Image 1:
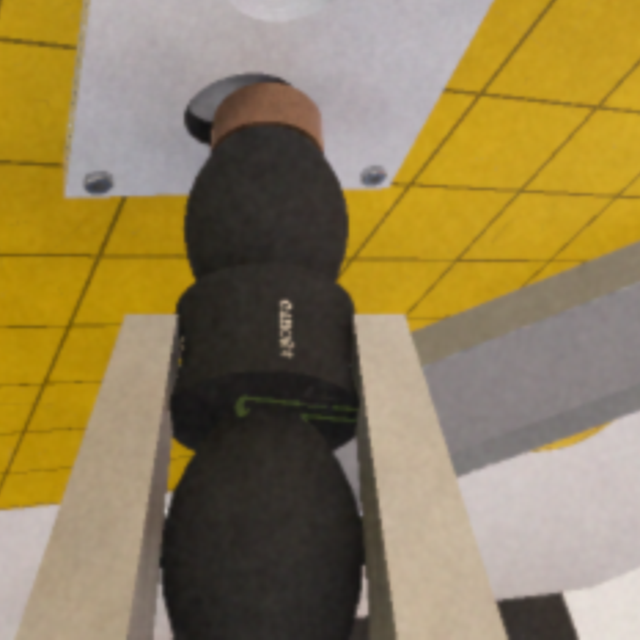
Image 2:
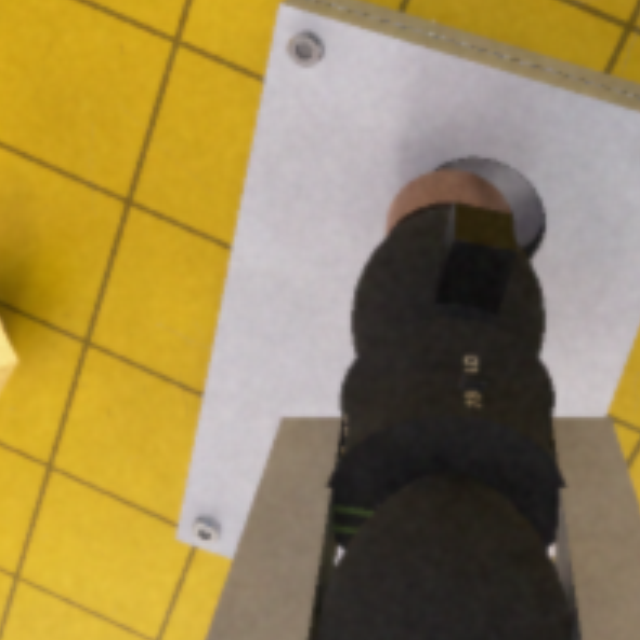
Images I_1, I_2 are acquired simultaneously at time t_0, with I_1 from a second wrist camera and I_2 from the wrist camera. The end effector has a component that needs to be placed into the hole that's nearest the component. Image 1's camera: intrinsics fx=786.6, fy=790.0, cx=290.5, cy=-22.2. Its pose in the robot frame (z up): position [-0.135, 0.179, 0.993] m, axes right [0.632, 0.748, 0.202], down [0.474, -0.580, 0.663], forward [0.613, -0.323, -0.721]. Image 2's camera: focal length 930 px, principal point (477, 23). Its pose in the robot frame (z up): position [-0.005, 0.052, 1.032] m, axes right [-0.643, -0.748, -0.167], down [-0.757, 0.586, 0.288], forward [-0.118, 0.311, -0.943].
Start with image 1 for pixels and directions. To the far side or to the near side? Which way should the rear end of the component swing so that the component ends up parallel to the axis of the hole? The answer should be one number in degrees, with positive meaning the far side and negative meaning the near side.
+7
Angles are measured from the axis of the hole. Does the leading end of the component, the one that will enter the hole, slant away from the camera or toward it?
away
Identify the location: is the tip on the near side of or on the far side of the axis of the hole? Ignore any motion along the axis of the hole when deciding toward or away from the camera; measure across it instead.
Far side
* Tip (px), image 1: (267, 119)
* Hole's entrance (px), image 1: (242, 112)
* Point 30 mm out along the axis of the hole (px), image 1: (274, 272)
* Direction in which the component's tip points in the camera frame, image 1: [-0.02, -0.60, 0.80]
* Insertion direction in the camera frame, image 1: [-0.20, -0.66, 0.72]
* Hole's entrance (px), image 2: (478, 218)
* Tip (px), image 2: (449, 220)
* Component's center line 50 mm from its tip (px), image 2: (446, 505)
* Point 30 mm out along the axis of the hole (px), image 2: (438, 337)
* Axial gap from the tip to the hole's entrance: 2.1 mm
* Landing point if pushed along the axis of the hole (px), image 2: (452, 213)
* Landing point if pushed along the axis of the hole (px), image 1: (265, 110)
